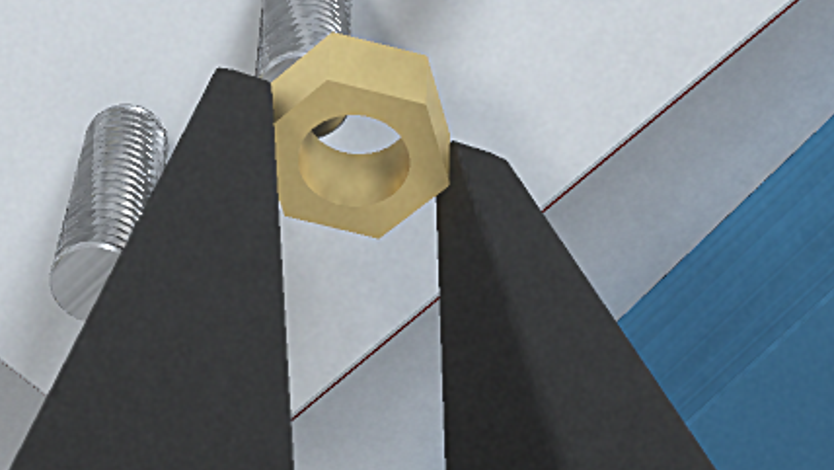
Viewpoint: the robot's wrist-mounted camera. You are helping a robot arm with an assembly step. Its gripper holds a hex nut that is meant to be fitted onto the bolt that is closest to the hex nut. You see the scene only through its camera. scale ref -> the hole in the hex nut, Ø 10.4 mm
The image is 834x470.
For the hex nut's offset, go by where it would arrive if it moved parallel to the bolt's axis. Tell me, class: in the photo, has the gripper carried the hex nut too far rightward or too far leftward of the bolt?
It has carried it too far rightward.

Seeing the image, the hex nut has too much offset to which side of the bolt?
The right

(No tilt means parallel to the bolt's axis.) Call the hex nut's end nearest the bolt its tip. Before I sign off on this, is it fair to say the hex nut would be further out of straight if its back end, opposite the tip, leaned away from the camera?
Yes

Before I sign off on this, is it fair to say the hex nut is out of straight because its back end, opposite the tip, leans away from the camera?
Yes

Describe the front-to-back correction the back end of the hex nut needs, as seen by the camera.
Leaning toward the camera

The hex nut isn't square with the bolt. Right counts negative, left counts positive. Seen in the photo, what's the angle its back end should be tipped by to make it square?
-3°

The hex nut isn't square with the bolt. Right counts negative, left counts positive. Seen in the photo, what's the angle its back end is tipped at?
3°
